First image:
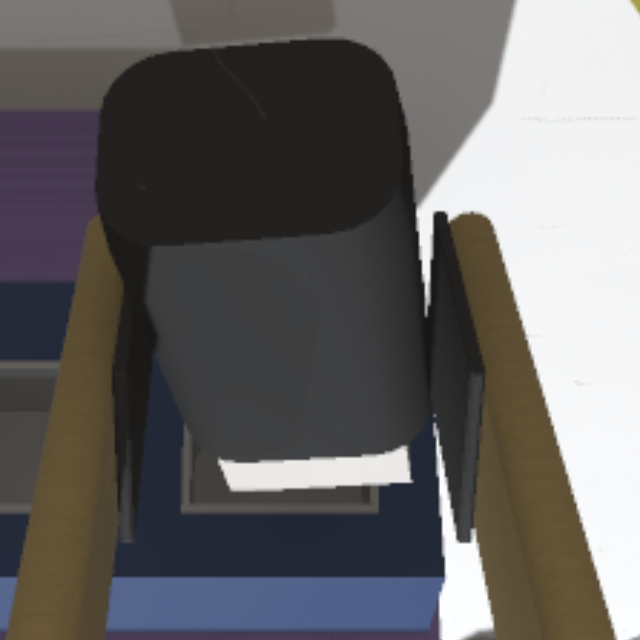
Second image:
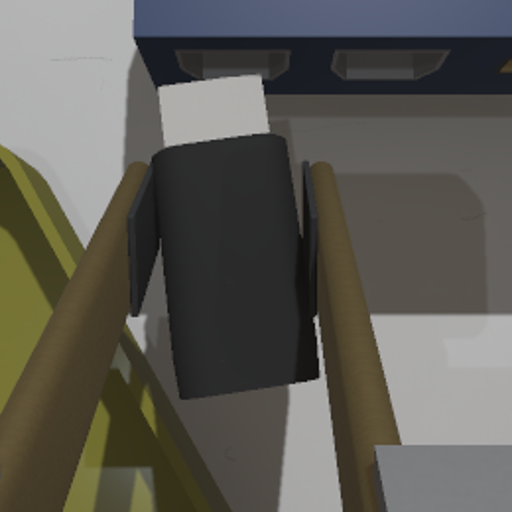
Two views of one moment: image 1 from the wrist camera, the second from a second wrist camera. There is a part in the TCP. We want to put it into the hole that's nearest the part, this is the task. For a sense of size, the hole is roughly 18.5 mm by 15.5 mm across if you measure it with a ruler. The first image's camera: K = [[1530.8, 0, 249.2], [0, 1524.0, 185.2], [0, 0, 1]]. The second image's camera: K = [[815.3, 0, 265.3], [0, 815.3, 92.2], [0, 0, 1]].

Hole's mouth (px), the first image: [279, 434]
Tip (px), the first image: [319, 419]
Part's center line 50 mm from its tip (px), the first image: [249, 146]
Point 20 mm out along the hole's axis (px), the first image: [282, 348]
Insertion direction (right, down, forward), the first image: [0.00, 0.54, 0.84]
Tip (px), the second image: [212, 91]
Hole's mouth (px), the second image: [234, 65]
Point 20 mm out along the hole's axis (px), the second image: [233, 173]
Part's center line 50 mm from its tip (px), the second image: [249, 380]
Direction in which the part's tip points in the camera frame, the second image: [-0.14, -0.95, 0.29]
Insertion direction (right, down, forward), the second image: [0.00, -0.96, 0.29]
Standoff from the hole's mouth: 5 mm
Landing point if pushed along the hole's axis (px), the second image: [212, 65]
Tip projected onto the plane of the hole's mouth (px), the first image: [317, 439]
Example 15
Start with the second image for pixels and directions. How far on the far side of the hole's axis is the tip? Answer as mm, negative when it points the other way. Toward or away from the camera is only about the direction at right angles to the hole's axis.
0
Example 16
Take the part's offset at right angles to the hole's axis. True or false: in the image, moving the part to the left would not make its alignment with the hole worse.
False
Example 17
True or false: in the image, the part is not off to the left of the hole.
False
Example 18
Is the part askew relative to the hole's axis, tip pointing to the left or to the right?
Left
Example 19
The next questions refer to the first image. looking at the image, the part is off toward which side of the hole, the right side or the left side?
the right side
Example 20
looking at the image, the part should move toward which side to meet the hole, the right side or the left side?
the left side
